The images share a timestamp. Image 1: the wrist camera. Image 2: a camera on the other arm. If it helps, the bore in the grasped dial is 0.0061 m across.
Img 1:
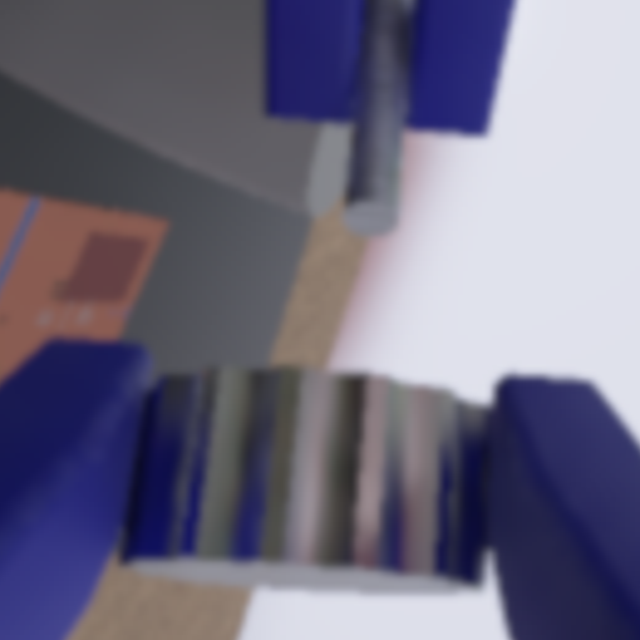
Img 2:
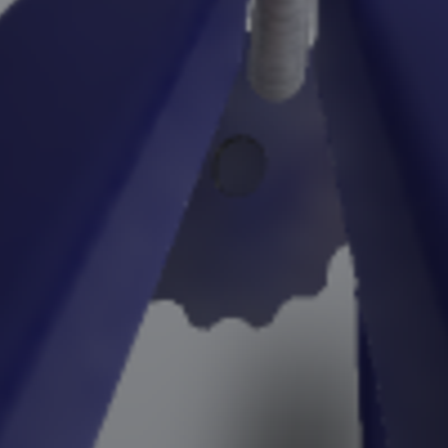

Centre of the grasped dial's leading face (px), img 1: [320, 405]

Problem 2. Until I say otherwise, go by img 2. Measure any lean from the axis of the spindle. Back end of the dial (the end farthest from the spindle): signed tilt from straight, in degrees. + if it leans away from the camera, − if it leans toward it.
20°
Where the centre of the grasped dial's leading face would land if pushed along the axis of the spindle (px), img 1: [338, 212]
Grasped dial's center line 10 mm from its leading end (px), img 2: [241, 168]
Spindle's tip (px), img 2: [276, 71]
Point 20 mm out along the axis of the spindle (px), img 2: [269, 155]
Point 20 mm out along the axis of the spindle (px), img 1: [358, 396]
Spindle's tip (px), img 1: [371, 219]
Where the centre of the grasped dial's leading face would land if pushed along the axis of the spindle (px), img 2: [243, 76]
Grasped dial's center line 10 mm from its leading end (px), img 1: [308, 529]
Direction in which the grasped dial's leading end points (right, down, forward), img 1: [0.06, -0.88, 0.48]
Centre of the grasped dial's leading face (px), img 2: [239, 166]
